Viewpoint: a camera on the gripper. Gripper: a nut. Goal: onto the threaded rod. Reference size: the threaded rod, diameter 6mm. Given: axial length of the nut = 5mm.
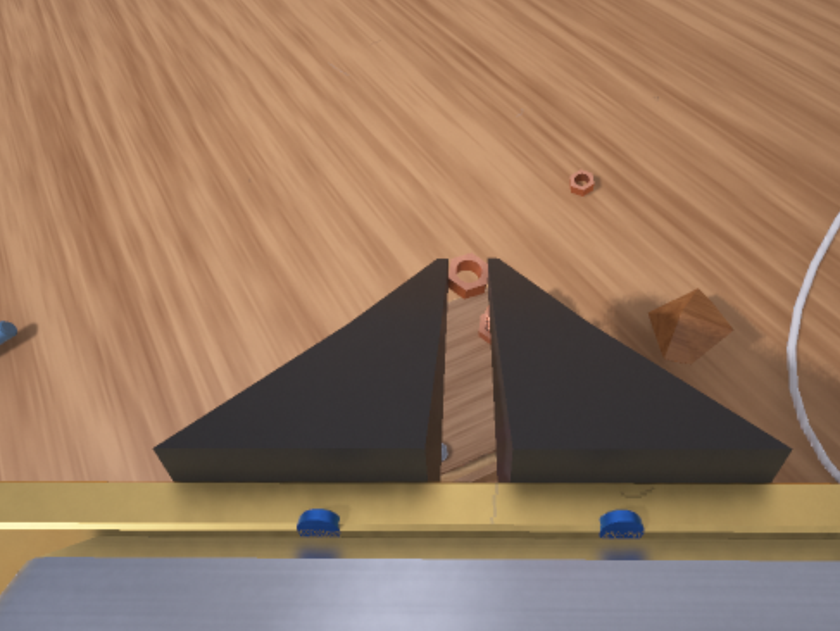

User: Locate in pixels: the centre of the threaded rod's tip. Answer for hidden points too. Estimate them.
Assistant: (495, 311)
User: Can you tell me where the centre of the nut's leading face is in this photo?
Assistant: (466, 281)
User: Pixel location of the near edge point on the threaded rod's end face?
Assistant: (495, 320)
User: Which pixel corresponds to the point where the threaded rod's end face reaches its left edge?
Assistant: (485, 311)
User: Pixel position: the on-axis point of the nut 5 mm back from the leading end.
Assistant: (468, 271)
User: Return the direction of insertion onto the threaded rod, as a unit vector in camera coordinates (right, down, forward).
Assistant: [0.04, 0.46, 0.89]
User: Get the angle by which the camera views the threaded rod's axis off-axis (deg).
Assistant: 25°
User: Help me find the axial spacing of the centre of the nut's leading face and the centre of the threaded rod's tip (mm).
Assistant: 21 mm
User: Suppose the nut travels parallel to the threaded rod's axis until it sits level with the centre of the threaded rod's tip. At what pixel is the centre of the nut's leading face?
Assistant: (468, 315)
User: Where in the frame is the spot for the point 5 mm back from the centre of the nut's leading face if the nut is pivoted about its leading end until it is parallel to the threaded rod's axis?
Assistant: (466, 271)
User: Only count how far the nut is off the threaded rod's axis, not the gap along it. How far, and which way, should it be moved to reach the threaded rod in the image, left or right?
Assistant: 8 mm right
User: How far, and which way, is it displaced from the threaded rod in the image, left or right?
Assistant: 8 mm left
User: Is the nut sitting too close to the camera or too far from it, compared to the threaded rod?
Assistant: Too close
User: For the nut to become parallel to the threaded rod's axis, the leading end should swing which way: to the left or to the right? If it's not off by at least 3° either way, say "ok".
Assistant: right
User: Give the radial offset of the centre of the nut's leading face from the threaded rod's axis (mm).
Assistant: 8 mm
